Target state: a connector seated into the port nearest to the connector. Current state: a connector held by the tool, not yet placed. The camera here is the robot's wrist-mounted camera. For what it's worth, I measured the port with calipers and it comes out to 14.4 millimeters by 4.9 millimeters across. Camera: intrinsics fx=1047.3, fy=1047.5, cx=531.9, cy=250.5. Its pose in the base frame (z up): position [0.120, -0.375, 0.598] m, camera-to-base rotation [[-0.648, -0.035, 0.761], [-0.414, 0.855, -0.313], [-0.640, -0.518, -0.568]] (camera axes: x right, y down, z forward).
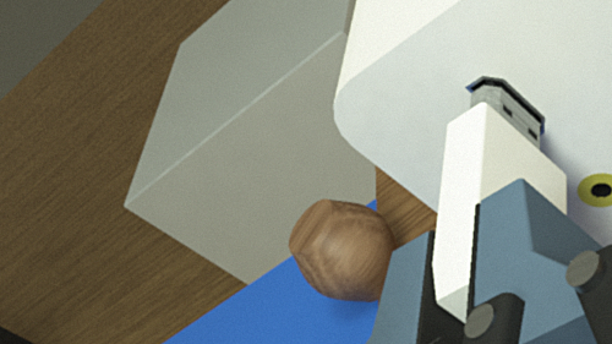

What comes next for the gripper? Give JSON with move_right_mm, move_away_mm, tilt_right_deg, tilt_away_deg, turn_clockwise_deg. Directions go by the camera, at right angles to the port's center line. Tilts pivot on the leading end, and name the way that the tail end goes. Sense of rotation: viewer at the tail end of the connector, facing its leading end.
{"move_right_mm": 0.0, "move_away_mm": 0.0, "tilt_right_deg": 0, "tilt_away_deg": 0, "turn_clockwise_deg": 0}

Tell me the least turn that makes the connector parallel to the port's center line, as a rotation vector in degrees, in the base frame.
[0, 0, 0]

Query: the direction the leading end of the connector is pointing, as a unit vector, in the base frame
[0.52, -0.85, 0.00]

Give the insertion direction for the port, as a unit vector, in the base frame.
[0.52, -0.86, 0.00]
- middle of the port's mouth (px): (510, 107)
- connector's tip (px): (510, 111)
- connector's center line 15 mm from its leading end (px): (507, 176)
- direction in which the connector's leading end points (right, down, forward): [0.02, -0.75, 0.66]
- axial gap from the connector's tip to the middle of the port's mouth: 1.1 mm
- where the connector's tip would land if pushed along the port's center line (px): (510, 107)
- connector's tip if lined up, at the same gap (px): (510, 111)
